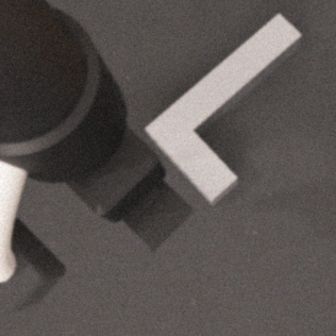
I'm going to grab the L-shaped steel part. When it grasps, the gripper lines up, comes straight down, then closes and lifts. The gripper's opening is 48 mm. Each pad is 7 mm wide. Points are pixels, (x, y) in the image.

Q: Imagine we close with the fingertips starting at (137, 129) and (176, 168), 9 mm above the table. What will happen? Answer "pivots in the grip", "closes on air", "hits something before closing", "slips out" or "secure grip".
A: hits something before closing
